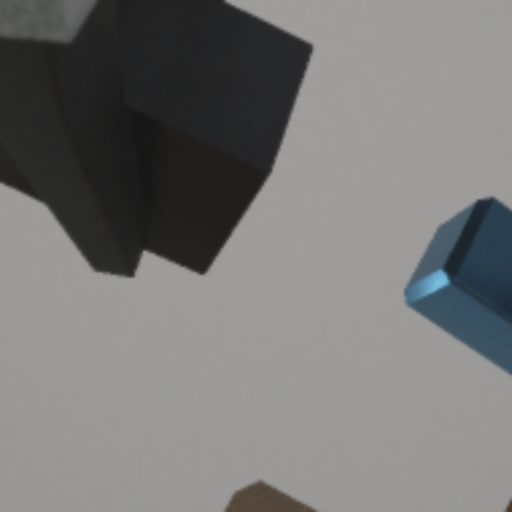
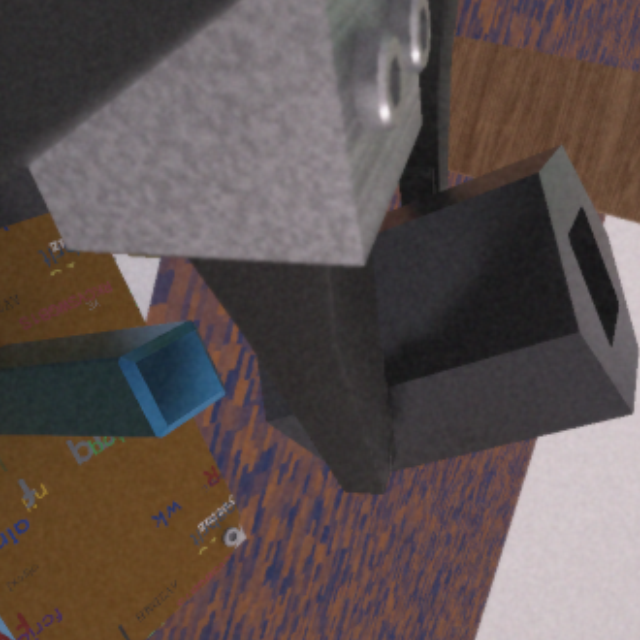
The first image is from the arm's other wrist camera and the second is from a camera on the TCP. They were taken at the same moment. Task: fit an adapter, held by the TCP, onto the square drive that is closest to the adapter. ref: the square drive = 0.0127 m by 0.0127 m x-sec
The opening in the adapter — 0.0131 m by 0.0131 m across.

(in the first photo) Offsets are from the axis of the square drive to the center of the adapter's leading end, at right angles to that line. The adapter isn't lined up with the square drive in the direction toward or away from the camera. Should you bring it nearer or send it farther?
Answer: Farther
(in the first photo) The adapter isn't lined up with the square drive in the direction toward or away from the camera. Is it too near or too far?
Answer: Too near
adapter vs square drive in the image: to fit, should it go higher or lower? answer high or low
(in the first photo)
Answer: high
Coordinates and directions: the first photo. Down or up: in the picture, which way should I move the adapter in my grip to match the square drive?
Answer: up
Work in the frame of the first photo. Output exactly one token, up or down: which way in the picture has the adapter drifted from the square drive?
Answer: down
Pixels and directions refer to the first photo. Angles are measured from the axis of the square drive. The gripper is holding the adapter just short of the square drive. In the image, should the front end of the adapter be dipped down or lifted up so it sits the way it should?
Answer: down
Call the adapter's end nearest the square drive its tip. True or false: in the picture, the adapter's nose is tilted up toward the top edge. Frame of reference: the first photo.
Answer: True
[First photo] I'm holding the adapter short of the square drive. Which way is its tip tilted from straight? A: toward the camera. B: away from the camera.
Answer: B
